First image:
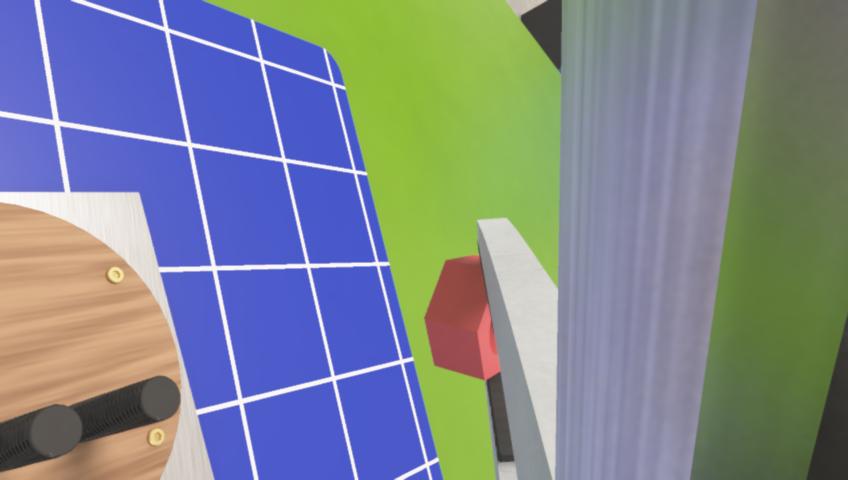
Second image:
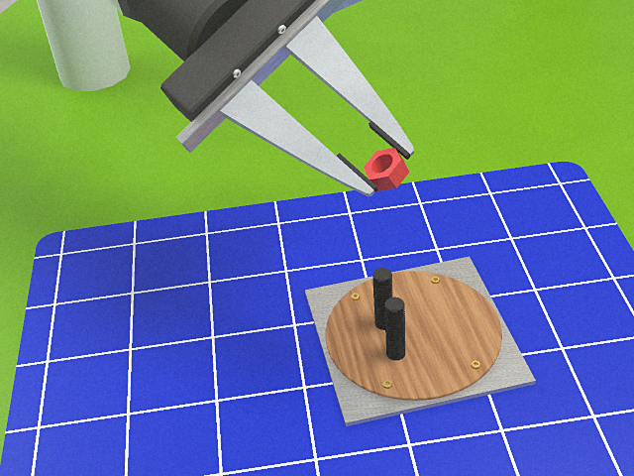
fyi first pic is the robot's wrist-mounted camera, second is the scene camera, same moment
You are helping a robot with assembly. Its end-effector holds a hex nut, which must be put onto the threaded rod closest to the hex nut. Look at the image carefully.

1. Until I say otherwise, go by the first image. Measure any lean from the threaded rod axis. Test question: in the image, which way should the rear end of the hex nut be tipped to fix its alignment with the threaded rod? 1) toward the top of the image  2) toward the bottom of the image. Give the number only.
1
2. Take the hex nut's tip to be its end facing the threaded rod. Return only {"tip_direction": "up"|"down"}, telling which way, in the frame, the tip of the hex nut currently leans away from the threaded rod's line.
{"tip_direction": "up"}
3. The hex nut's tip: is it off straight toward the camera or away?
Toward, by 2°.
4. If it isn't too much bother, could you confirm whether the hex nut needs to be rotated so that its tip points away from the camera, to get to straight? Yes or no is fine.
Yes
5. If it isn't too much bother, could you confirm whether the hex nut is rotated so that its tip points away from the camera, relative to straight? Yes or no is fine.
No
